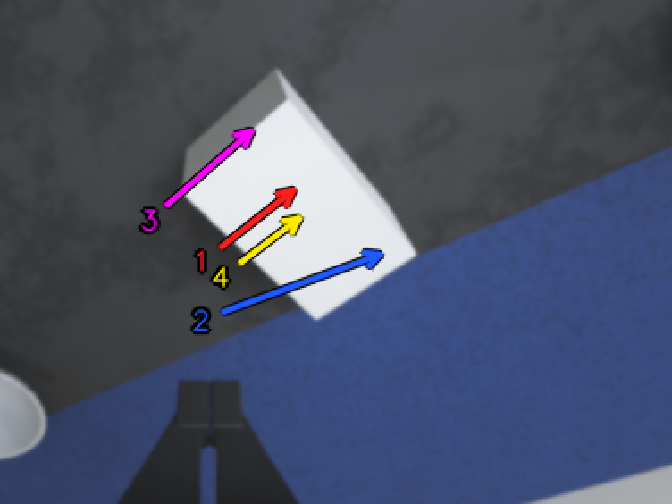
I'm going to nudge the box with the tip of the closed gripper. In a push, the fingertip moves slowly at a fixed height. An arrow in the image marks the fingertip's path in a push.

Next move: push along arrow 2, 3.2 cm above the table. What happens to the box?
It slides, and turns counterclockwise by about 40° (seen from above).
